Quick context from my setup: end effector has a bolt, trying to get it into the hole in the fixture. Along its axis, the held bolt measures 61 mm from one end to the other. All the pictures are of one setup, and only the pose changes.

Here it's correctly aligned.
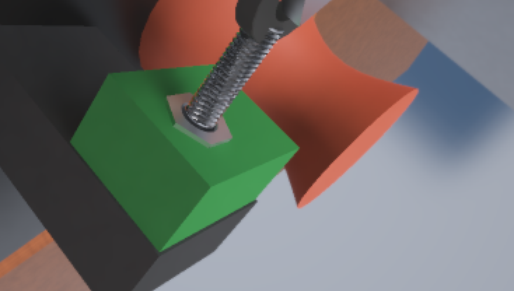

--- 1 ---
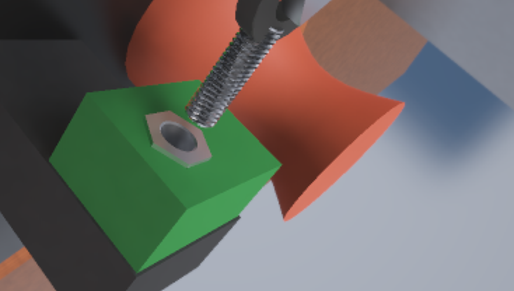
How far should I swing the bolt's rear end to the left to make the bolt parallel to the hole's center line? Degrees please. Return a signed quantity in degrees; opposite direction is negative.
0

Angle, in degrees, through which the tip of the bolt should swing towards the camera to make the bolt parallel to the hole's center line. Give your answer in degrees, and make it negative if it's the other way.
0
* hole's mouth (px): [178, 136]
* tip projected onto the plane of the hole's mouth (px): [187, 133]

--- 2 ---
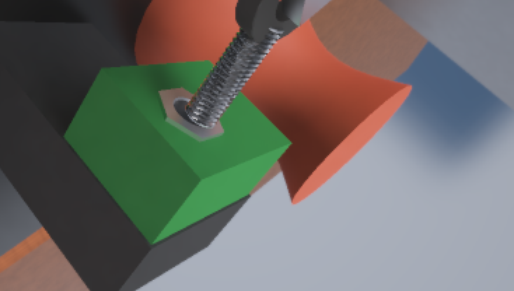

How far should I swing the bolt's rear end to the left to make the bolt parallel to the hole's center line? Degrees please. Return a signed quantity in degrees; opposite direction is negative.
0

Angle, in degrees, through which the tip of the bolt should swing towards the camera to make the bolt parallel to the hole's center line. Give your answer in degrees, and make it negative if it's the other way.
0
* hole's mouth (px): [191, 111]
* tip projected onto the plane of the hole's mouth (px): [198, 119]

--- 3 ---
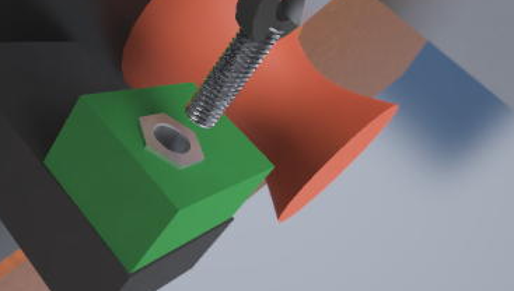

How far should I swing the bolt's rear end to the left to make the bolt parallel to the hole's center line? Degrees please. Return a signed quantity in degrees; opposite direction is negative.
0

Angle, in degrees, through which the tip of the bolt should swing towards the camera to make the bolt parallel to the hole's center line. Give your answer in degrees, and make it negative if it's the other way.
0
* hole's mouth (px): [172, 138]
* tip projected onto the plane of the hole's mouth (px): [183, 139]

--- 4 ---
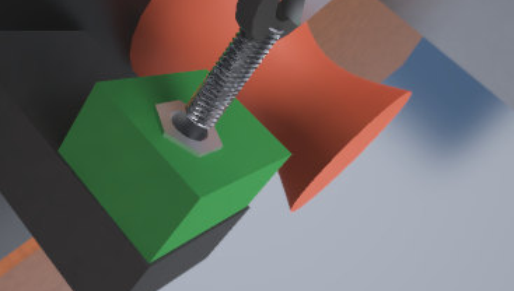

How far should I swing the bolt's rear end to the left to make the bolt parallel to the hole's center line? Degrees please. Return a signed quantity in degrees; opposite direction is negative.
0

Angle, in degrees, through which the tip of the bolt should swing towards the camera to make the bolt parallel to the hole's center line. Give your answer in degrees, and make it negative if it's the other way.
-1
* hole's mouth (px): [189, 125]
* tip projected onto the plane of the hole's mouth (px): [195, 122]

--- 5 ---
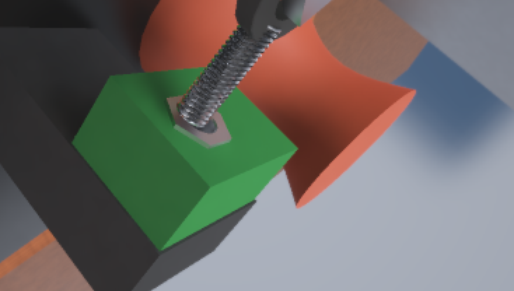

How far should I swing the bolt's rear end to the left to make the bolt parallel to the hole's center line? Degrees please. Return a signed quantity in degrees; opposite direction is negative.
+3

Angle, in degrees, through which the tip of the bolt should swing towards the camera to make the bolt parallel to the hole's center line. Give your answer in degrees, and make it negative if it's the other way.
-4
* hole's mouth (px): [199, 118]
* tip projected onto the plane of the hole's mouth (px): [186, 120]

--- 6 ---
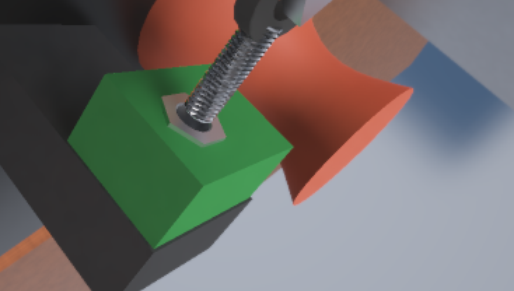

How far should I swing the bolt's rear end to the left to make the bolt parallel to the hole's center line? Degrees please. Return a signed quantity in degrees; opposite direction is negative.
+1

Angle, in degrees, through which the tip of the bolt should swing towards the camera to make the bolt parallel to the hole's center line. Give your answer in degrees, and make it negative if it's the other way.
+2
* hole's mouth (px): [194, 117]
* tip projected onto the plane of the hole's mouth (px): [194, 117]

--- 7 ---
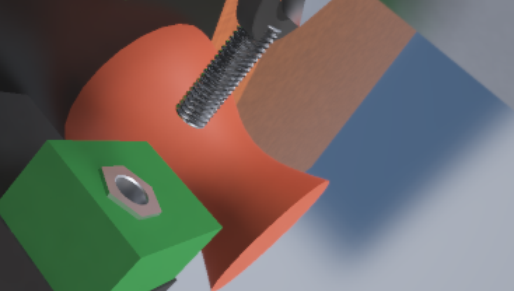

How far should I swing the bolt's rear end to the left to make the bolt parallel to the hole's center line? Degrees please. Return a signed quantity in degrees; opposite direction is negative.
-2

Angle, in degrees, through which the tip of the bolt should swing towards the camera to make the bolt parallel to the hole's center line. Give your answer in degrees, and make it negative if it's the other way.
+7
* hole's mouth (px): [132, 189]
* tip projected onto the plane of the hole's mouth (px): [126, 189]
